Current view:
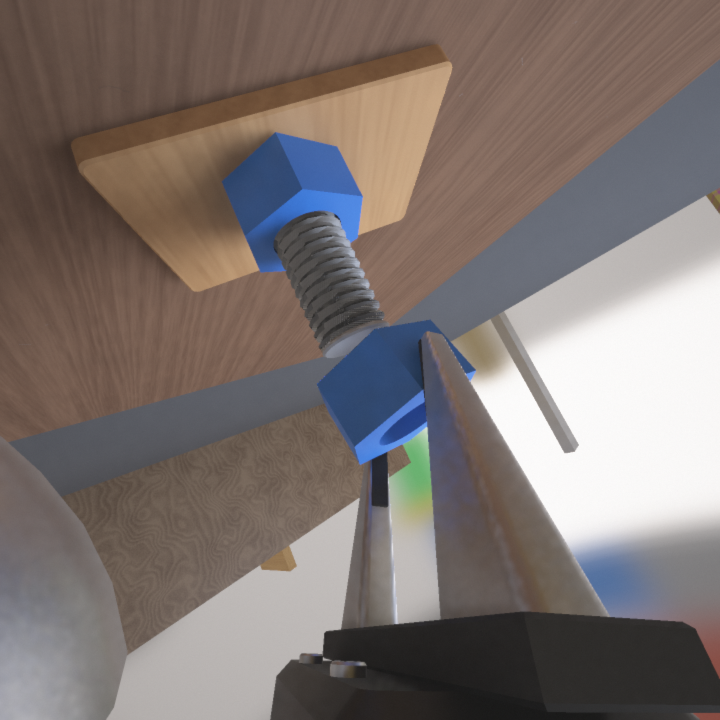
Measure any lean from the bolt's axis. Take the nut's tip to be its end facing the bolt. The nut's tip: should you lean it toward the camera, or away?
toward
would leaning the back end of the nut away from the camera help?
yes
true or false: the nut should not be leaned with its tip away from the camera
true
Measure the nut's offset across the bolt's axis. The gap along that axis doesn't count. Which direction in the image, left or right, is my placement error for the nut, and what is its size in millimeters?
Right, 2.1 mm
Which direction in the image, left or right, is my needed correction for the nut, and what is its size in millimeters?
Left, 2.1 mm
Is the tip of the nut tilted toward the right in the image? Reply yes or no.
no
